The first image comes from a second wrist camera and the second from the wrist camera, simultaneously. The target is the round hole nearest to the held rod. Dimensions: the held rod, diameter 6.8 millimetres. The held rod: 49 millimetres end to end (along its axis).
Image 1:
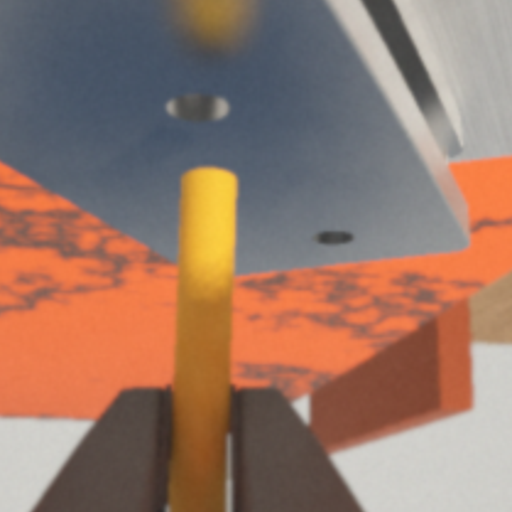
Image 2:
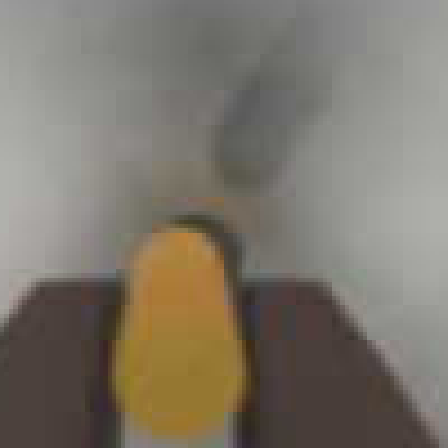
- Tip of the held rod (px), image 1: x=208, y=179
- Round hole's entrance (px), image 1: x=198, y=108
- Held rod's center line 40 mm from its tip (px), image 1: x=198, y=505
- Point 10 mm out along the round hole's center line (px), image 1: x=196, y=179
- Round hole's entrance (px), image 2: x=198, y=259
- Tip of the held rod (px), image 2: x=179, y=270
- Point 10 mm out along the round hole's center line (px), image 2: x=197, y=272
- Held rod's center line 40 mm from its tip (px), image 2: x=179, y=350
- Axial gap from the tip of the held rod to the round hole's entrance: 9.8 mm
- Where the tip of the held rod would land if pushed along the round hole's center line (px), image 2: x=181, y=257
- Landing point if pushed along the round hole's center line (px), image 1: x=209, y=108
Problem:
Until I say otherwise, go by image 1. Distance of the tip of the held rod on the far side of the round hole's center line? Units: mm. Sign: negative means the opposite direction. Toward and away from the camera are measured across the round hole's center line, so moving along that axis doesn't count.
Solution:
0.1
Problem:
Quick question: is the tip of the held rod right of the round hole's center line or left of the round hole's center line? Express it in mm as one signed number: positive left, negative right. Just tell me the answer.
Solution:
-1.5
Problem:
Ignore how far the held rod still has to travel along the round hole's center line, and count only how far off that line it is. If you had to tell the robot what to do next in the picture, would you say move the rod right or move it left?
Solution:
I'd say move it left.
